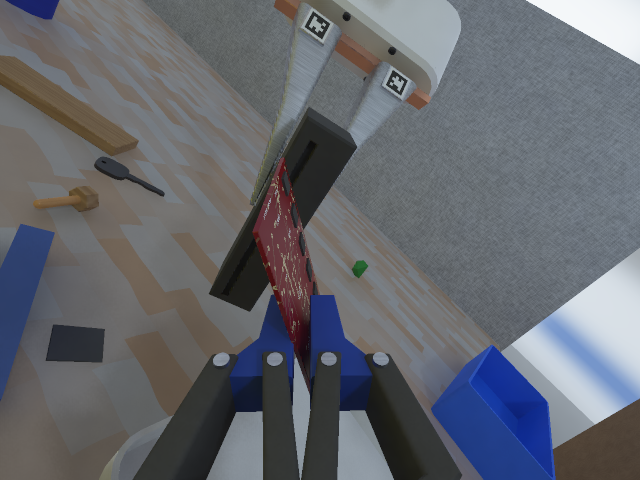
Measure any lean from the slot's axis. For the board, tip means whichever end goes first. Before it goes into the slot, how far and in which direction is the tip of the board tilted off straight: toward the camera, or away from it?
3° toward the camera

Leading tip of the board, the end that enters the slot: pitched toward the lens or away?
Toward the lens

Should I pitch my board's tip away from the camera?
Yes.

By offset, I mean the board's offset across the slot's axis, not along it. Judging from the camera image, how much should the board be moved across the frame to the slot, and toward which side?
24 mm toward the left

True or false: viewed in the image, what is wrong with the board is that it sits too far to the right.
True

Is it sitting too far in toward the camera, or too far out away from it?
Too far out away from it

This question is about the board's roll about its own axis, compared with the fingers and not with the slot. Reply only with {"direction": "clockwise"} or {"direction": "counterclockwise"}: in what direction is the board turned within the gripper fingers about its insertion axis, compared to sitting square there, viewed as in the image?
{"direction": "counterclockwise"}

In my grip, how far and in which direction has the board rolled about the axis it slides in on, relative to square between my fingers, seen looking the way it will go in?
13° counterclockwise

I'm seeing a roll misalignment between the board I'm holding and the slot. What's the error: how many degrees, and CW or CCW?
43° CCW

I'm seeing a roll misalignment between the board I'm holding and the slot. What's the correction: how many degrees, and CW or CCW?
43° CW
